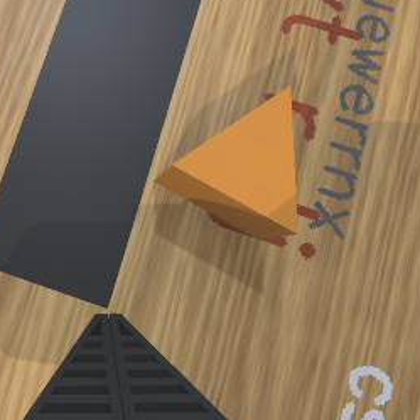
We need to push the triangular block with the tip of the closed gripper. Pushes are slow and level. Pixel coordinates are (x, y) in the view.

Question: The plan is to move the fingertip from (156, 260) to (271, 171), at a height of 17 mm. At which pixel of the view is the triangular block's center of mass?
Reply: (235, 169)

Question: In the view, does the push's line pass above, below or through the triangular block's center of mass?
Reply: Below it

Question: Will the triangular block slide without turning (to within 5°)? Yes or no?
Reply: No
